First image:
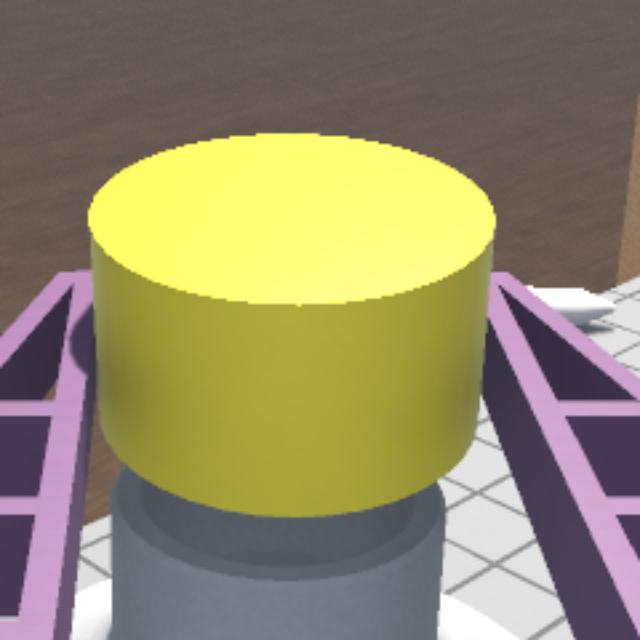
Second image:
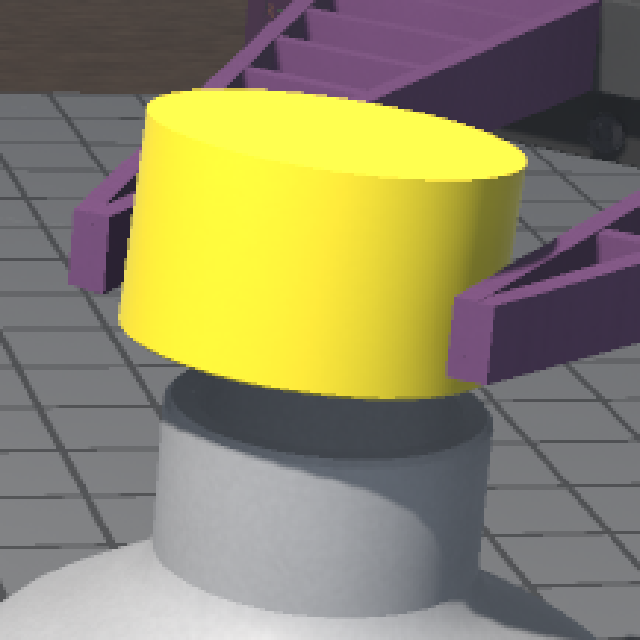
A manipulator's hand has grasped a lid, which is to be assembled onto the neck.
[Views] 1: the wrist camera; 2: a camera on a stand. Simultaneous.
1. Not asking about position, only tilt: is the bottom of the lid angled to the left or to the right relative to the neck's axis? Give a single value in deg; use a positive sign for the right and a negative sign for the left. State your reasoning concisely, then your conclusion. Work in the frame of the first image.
Bottom at (287, 407)
20 mm back along its center line: (290, 214)
If it were straight, that would be at (293, 206)
The difference has a component of 3.0 px to the left
At about 11.35 px/mm, that's 3.0 / 11.35 = 0.3 mm
Its tail end leans asin(0.3 / 20) = 1° that way, so its bottom points to the right
So: +1

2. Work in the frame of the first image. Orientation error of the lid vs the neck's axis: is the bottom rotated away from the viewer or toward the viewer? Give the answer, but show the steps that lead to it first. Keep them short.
If it were straight, the lid would be seen about 63° from end-on
It's seen about 58° from end-on
Its tail end leans 63 - 58 = 5° toward the viewer, so its bottom points away from the viewer
So: Away

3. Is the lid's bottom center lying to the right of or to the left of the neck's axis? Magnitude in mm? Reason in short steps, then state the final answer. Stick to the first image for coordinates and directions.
Bottom at (287, 407), neck at (277, 491)
Gap along the axis ≈ 6.7 mm
Pushed straight on, it lands at (285, 469)
Its miss has a component of 7.2 px to the right
Scale that way ≈ 10.62 px/mm
Offset = 7.2 / 10.62 = 0.7 mm
So: Right, 0.7 mm

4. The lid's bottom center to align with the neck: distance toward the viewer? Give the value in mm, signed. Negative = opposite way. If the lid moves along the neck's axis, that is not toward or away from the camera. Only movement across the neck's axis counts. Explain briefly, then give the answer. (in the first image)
The first image: bottom at (287, 407), neck at (277, 491)
The second image: bottom at (306, 344), neck at (329, 402)
Let g be the gap along the axis, d the offset away from the first image's camera, and s the offset to the right in the first image
s ≈ 0.7 mm
In the first image it looks 7.8 mm out along the axis: 0.87 g + 0.5 d = 7.8
In the second image it looks 5.2 mm out along the axis: 0.94 g - 0.29 d + 0.17 s = 5.2
Solving: g = 6.6 mm, d = 4.0 mm
So: +4.0

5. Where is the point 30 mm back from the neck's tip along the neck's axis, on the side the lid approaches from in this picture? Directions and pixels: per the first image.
(286, 185)

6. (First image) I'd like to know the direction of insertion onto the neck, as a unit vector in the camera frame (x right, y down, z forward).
[0.00, 0.92, 0.39]

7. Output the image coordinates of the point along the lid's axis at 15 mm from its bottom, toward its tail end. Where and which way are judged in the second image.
(328, 189)

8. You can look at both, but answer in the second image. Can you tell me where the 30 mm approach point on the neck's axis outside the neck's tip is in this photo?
(356, 98)

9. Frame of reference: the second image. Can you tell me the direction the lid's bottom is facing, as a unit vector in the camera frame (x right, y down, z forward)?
[-0.14, 0.97, 0.20]

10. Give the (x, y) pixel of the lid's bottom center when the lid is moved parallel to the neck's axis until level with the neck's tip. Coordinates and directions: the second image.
(300, 411)
